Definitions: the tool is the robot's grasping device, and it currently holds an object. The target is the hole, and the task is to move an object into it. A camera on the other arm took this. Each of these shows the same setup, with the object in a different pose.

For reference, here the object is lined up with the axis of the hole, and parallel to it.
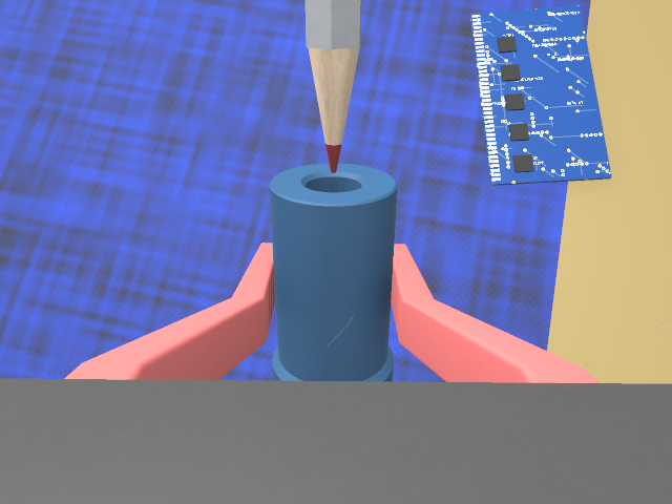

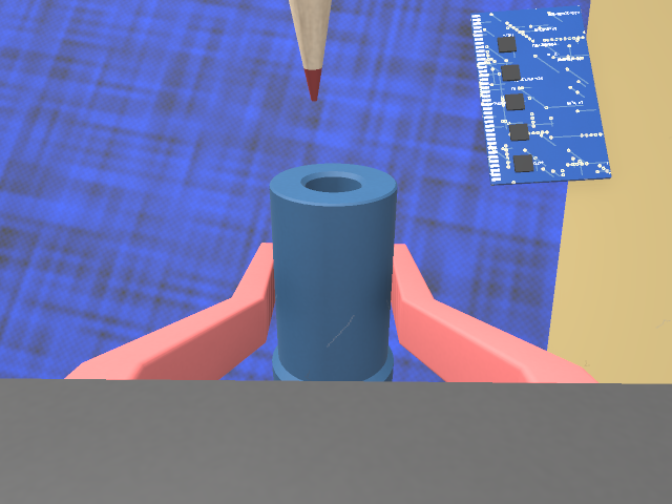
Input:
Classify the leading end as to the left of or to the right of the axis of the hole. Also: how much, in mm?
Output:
3.5 mm left

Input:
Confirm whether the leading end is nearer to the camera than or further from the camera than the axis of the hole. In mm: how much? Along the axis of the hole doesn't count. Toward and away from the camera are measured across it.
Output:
4.5 mm nearer

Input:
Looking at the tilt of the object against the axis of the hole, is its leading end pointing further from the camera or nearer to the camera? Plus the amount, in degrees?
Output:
9° further

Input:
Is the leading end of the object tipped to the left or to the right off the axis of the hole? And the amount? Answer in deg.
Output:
1° right

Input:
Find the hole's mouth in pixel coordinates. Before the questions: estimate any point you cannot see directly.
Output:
[333, 181]

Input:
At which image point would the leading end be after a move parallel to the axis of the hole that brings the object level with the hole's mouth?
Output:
[315, 189]

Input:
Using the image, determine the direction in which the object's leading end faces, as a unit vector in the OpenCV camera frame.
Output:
[0.01, 0.82, 0.58]

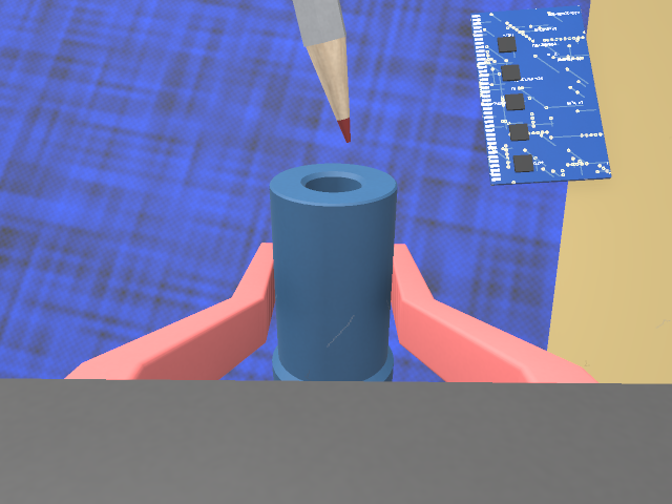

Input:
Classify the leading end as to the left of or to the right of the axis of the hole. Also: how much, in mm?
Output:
3.2 mm right

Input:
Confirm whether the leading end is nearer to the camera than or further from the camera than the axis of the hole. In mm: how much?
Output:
25.5 mm further

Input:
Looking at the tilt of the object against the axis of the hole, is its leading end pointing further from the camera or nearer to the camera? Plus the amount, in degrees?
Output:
1° nearer

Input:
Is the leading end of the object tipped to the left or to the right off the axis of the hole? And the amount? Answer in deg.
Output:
14° right

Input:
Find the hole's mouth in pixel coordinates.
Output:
[333, 181]

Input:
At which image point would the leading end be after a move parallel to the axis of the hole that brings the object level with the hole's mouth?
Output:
[348, 147]

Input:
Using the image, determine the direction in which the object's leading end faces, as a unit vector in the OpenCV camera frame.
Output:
[0.23, 0.89, 0.40]

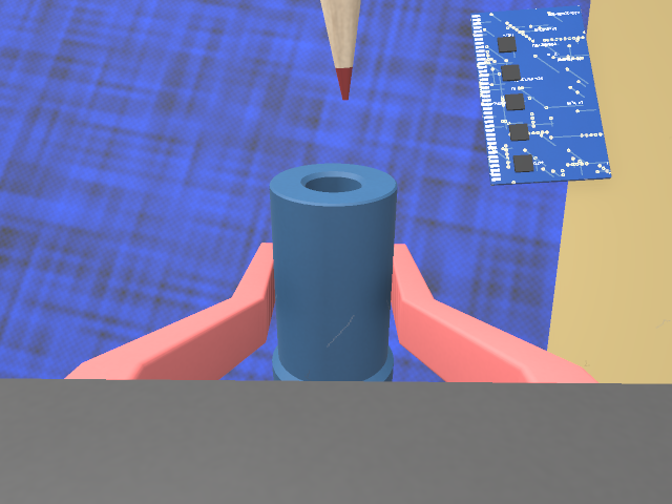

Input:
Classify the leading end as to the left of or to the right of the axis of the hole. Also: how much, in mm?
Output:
2.2 mm right

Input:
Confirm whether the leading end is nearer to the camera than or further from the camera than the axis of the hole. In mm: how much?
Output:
0.5 mm further

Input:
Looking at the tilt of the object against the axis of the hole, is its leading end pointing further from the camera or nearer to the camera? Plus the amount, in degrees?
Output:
2° nearer

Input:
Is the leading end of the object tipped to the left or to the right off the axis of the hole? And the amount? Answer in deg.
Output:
3° right

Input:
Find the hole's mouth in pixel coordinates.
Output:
[333, 181]

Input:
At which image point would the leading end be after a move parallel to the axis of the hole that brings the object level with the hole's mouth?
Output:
[344, 180]

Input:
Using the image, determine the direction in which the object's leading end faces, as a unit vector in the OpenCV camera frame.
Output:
[0.06, 0.91, 0.41]

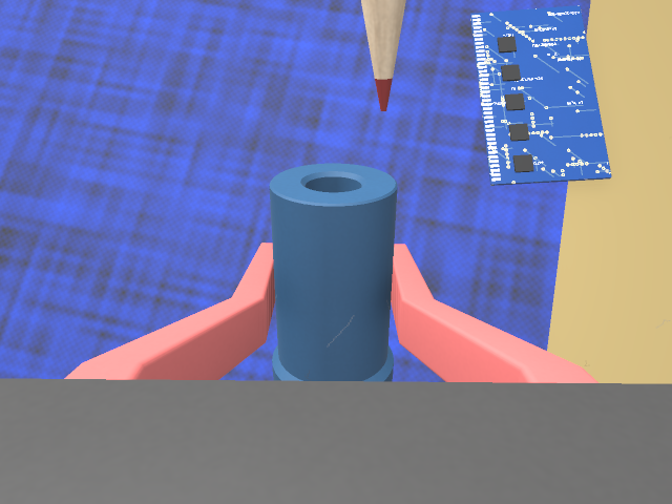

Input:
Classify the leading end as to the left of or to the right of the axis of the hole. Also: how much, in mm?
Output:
9.2 mm right

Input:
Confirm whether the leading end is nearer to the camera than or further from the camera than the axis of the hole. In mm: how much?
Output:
2.0 mm nearer

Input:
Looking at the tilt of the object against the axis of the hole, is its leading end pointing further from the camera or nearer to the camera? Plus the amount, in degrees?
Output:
0°

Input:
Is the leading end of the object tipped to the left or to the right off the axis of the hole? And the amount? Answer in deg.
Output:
3° right

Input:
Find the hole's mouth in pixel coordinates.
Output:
[333, 181]

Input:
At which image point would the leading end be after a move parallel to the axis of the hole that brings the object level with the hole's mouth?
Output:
[380, 185]

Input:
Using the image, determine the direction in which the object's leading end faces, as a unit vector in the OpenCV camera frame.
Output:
[0.04, 0.90, 0.44]

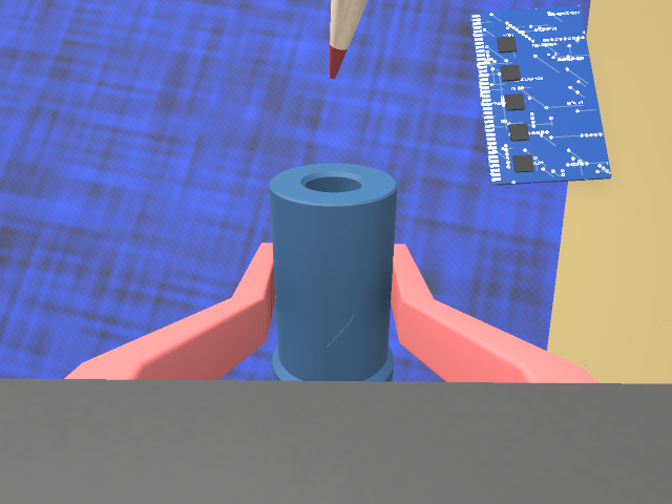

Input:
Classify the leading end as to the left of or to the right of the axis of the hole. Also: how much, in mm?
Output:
0.3 mm left

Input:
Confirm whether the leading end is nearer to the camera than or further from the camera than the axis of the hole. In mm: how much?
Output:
2.2 mm nearer

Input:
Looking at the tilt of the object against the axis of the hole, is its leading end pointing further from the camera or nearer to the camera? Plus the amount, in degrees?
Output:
16° further

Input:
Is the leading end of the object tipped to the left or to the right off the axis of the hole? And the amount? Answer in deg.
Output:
11° left

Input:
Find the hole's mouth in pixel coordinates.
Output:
[333, 181]

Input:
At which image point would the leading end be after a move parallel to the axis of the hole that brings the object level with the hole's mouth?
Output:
[332, 184]

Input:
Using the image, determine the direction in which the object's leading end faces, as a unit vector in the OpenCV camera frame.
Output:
[-0.20, 0.72, 0.66]

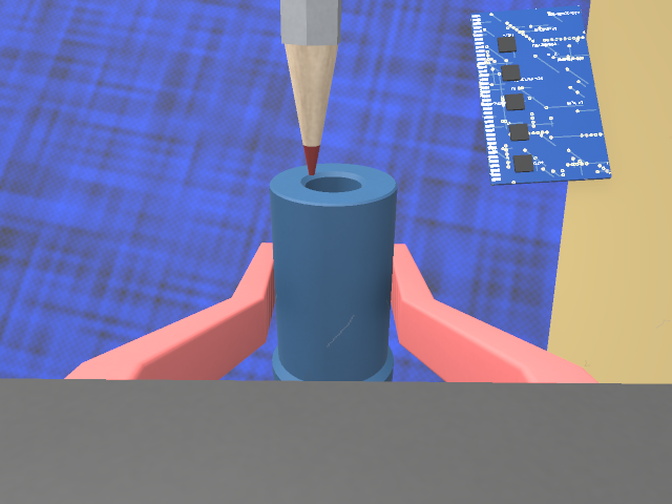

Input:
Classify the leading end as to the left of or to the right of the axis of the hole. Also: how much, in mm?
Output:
4.2 mm left

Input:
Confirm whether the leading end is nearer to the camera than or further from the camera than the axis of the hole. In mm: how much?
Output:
4.5 mm nearer

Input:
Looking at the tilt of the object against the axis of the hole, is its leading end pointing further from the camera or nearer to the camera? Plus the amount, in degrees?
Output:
0°

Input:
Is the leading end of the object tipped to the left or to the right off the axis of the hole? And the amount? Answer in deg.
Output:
1° left

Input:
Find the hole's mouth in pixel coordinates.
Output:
[333, 181]

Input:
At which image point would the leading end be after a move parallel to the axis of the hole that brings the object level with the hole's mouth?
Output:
[312, 188]

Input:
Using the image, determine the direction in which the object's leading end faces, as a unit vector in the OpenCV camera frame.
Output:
[-0.02, 0.90, 0.44]
